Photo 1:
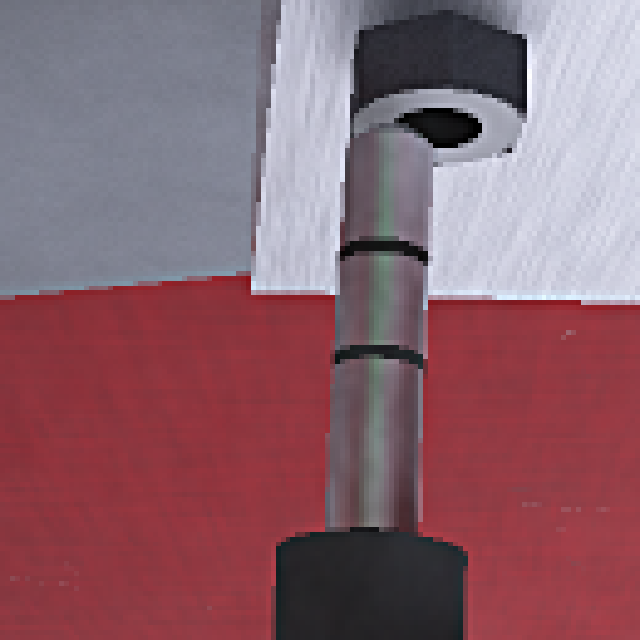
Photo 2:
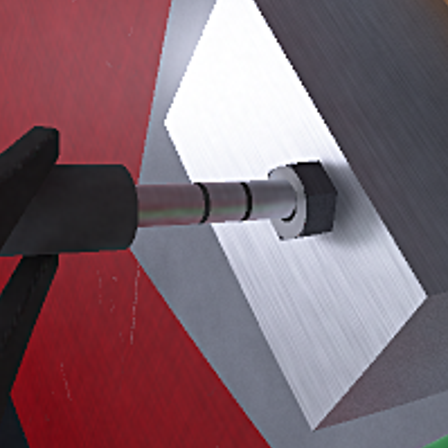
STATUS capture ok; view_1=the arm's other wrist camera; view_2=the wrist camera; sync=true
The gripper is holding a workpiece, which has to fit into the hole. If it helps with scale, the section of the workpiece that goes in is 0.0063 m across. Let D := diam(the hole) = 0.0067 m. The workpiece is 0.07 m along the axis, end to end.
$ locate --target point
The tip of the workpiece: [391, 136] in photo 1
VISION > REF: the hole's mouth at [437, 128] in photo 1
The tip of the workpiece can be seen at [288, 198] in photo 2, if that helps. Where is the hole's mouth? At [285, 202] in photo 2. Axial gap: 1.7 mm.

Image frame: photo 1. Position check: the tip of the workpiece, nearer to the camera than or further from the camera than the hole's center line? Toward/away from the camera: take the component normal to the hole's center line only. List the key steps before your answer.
Photo 1: tip at [391, 136], hole at [437, 128]
Photo 2: tip at [288, 198], hole at [285, 202]
Let g be the gap along the axis, d the offset away from photo 1's camera, and s the offset to the right in photo 1
s ≈ -3.3 mm
In photo 1 it looks 0.6 mm out along the axis: 0.9 g + 0.44 d + 0.01 s = 0.6
In photo 2 it looks -0.6 mm across the axis (down is positive): -0.76 d + 0.65 s = -0.6
Solving: g = 1.7 mm, d = -2.0 mm
So: Nearer
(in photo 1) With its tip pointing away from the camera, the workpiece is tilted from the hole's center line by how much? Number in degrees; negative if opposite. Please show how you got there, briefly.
If it were straight, the workpiece would be seen about 64° from end-on
It's seen about 65° from end-on
Its back end leans 65 - 64 = 1° further from the camera, so its tip points nearer to the camera
So: -1
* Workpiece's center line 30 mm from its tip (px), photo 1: [371, 553]
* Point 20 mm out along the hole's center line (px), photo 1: [440, 392]
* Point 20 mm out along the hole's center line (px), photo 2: [178, 215]
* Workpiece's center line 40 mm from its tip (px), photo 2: [56, 209]
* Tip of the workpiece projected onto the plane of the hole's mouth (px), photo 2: [297, 197]
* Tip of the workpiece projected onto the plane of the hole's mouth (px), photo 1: [391, 115]
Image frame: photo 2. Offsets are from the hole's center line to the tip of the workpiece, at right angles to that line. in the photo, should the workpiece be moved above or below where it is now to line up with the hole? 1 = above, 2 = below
2
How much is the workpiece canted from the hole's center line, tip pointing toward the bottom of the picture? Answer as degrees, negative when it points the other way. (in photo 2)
3
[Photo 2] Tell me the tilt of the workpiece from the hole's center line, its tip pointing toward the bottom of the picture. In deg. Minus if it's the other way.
3
